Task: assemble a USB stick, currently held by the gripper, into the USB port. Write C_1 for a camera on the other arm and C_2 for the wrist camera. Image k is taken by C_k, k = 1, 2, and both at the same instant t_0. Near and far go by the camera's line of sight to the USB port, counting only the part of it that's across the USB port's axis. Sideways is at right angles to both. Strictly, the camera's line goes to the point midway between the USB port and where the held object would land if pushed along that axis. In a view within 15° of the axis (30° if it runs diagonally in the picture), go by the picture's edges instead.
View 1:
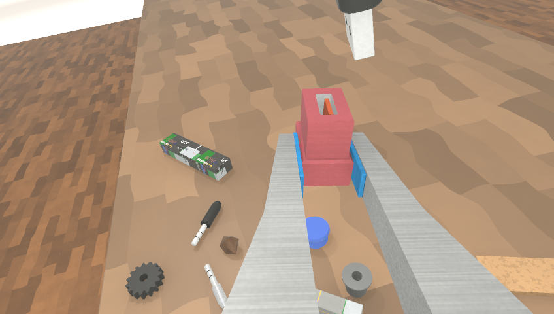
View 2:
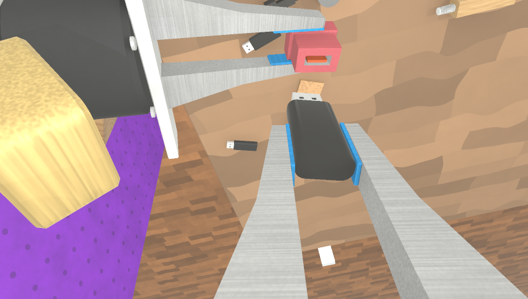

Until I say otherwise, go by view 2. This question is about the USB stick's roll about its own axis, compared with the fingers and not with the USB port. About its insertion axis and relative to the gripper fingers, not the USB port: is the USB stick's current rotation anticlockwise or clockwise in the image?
clockwise
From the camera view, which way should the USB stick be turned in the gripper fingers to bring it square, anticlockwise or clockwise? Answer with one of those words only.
anticlockwise
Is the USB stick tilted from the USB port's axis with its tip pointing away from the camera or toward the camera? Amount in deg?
Away, 17 deg
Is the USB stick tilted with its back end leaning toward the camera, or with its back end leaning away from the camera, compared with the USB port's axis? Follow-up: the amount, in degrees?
Toward, 17 deg
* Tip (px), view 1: [360, 45]
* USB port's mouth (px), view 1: [326, 103]
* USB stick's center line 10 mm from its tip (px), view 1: [356, 4]
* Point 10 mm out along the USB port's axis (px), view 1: [329, 73]
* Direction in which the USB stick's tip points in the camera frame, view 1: [0.26, 0.66, 0.70]
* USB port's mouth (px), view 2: [317, 60]
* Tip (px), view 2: [305, 97]
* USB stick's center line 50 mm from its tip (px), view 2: [324, 165]
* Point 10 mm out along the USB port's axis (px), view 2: [323, 72]
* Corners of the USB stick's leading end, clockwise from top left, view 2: [292, 91], [319, 93], [318, 103], [291, 101]
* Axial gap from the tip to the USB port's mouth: 21 mm
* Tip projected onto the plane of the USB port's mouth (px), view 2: [296, 69]
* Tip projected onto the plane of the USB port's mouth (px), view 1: [348, 121]
